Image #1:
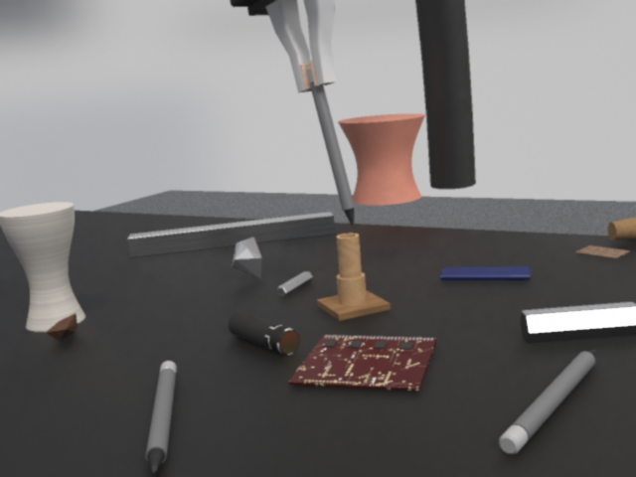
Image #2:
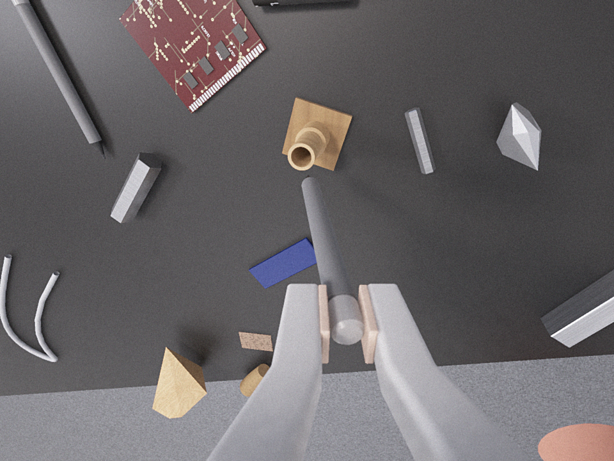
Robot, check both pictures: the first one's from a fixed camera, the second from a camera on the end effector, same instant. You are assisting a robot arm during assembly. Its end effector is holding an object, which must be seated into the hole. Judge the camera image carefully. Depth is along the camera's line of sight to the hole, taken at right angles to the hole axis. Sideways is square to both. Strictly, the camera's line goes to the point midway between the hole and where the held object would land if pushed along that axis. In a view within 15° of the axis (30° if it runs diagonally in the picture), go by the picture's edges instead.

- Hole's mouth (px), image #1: [347, 235]
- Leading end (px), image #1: [353, 228]
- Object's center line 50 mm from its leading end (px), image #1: [334, 152]
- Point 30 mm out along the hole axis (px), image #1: [344, 188]
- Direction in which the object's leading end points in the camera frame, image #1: [0.25, 0.97, 0.01]
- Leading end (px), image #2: [307, 175]
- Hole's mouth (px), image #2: [301, 157]
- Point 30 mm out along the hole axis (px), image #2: [286, 178]
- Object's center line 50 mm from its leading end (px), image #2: [319, 222]
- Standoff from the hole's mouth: 2.5 mm
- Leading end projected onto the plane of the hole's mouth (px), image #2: [308, 174]
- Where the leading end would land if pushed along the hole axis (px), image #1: [354, 232]
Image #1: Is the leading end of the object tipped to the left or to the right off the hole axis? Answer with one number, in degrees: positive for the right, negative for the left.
10
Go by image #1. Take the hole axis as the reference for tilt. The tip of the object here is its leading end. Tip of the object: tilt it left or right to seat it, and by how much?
Left by 10°
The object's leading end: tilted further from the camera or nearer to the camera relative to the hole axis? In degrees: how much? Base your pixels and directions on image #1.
Nearer, 12°
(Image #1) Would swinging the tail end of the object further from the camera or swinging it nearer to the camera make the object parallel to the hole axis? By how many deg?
Nearer, 12°
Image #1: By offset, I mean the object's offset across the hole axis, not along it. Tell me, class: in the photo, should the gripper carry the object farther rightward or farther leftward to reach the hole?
It should carry it farther leftward.
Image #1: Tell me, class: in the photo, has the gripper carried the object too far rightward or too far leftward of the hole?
It has carried it too far rightward.
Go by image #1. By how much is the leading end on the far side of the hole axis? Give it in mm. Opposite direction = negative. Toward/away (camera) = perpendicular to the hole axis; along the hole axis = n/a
8.6
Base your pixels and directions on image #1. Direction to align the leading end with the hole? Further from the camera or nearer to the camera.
Nearer
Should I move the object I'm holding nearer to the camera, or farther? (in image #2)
I should move it nearer.
